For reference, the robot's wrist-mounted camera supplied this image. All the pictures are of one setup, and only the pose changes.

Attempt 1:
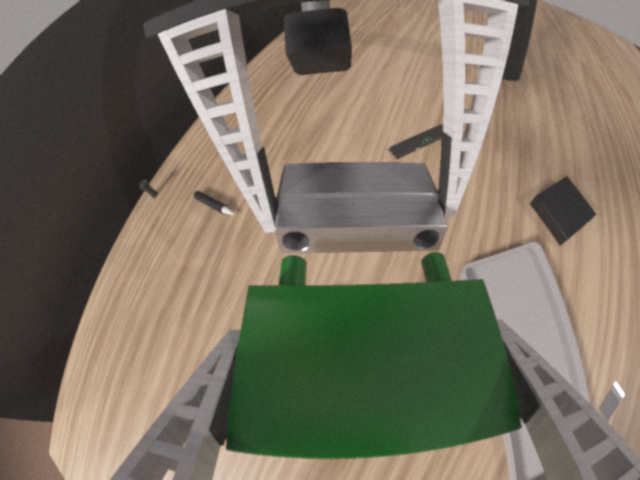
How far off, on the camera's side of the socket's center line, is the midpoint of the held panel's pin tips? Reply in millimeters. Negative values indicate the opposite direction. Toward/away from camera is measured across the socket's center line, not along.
0.0
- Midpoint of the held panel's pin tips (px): [365, 260]
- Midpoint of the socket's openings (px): [363, 240]
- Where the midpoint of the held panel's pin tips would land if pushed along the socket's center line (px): [363, 240]
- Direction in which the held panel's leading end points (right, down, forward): [0.00, -0.76, 0.65]
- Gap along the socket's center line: 8.4 mm

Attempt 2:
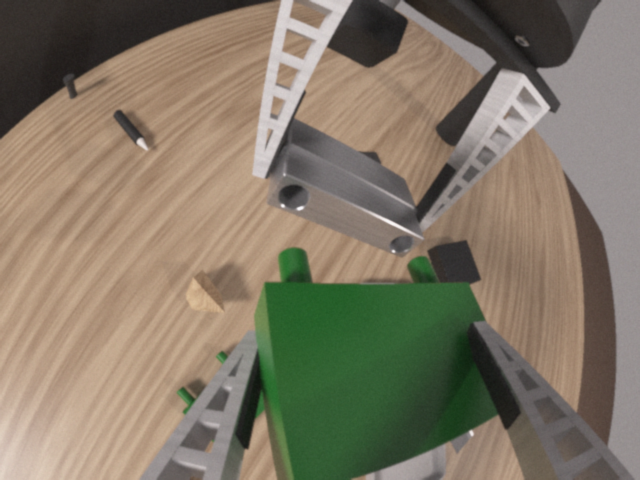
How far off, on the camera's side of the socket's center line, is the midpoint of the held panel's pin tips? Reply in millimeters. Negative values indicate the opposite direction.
-2.8
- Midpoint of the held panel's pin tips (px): [362, 258]
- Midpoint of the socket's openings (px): [354, 223]
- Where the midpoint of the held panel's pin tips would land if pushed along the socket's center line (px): [357, 228]
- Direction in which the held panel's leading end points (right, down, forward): [-0.20, -0.78, 0.60]
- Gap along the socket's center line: 12.8 mm

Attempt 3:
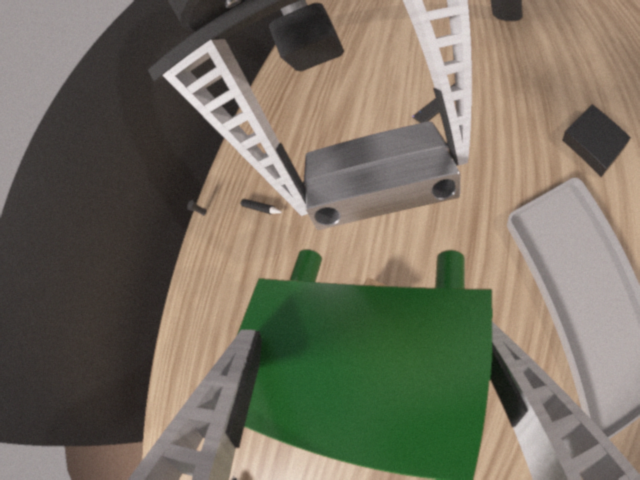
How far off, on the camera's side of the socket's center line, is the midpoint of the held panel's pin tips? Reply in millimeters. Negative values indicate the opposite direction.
2.6
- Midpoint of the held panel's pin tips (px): [376, 255]
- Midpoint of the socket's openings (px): [385, 202]
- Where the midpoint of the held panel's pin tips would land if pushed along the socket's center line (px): [367, 200]
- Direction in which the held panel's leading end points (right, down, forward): [0.24, -0.82, 0.51]
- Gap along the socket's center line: 24.3 mm

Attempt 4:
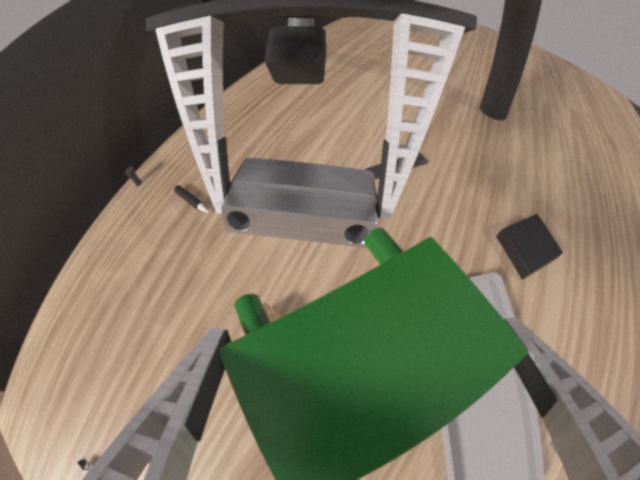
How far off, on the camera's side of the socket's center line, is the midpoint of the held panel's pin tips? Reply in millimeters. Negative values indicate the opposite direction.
4.0
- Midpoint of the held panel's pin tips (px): [311, 267]
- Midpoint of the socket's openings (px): [297, 227]
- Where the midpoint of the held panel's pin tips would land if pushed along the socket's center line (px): [317, 222]
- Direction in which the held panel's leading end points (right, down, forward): [-0.47, -0.69, 0.55]
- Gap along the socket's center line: 21.4 mm

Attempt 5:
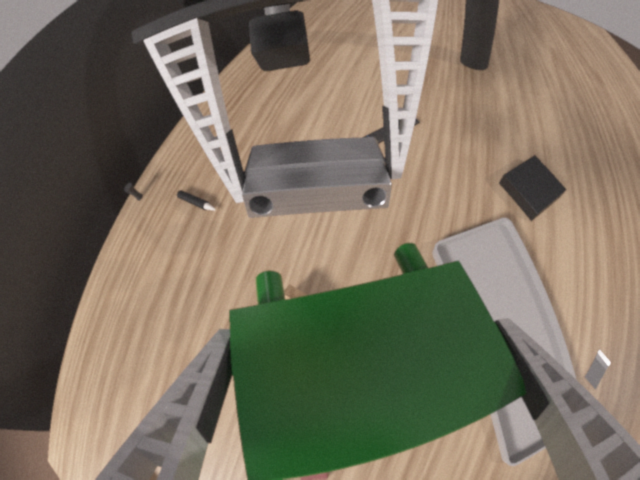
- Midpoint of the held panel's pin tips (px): [339, 263]
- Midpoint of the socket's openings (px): [317, 200]
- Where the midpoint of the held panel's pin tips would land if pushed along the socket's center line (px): [331, 199]
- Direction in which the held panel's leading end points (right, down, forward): [-0.22, -0.73, 0.65]
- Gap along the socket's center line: 30.8 mm

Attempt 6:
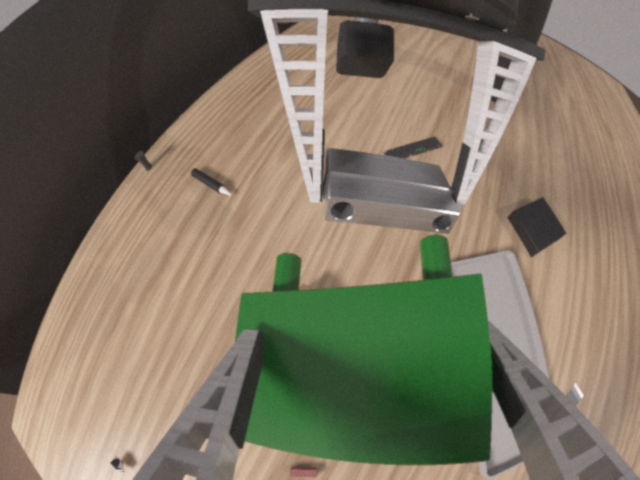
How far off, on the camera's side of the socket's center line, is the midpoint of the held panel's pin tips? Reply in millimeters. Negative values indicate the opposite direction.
19.7
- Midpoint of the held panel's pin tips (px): [356, 249]
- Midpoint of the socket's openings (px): [395, 217]
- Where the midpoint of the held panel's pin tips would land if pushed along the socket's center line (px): [351, 186]
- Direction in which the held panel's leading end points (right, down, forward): [0.05, -0.90, 0.44]
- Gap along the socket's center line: 30.4 mm

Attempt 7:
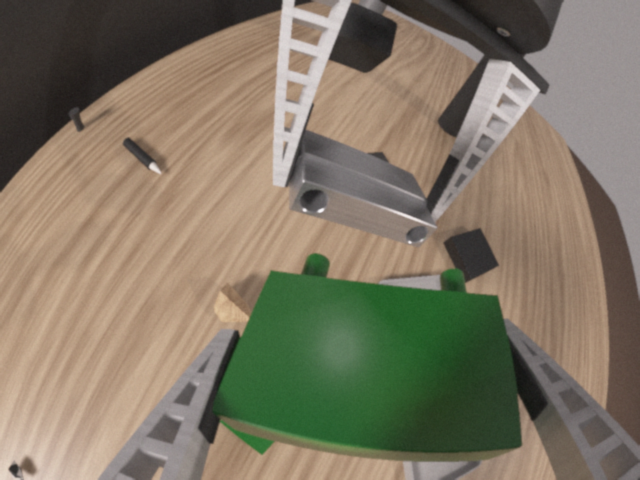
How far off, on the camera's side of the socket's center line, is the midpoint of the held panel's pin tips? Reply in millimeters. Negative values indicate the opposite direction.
-4.3
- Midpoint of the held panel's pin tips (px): [385, 268]
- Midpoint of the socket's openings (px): [371, 219]
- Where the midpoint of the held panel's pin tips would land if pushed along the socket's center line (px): [373, 227]
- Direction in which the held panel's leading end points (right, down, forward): [0.19, -0.65, 0.74]
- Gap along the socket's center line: 19.2 mm

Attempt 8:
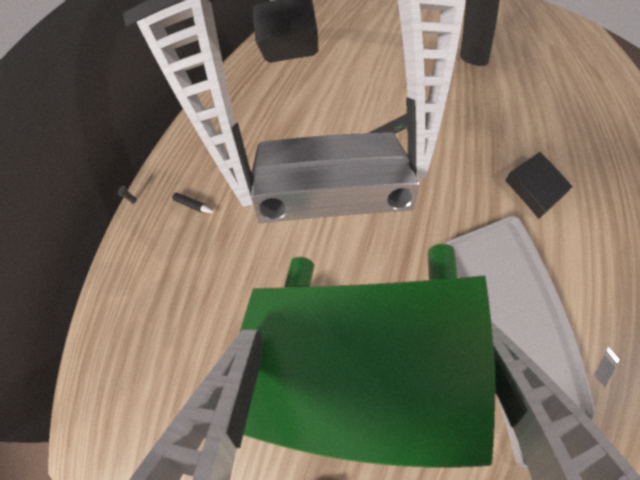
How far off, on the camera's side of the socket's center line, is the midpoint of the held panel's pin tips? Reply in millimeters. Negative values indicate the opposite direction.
-5.8
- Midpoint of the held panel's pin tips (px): [367, 257]
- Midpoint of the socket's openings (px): [337, 203]
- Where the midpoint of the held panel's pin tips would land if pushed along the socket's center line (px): [356, 211]
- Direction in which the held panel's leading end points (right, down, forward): [0.15, -0.81, 0.57]
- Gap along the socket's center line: 20.6 mm
